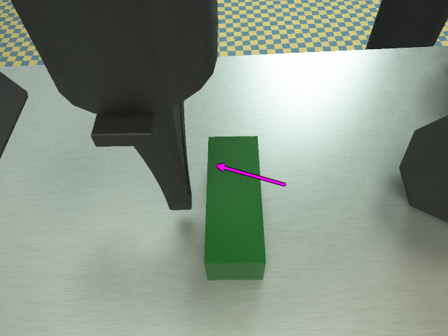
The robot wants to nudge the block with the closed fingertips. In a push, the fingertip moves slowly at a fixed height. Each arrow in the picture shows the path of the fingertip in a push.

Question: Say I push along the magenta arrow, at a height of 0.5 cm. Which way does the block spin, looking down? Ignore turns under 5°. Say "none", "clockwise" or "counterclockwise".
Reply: counterclockwise
